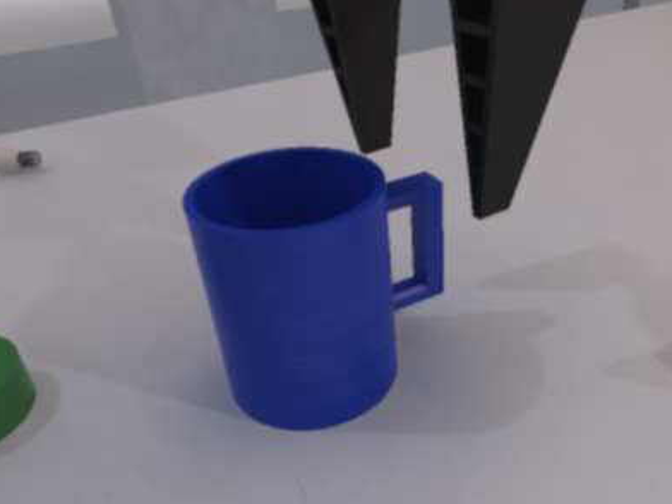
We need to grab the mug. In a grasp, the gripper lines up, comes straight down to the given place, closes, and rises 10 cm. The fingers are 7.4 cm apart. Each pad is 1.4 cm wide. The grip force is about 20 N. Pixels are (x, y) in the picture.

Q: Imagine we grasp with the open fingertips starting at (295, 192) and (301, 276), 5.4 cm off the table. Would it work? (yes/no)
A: yes
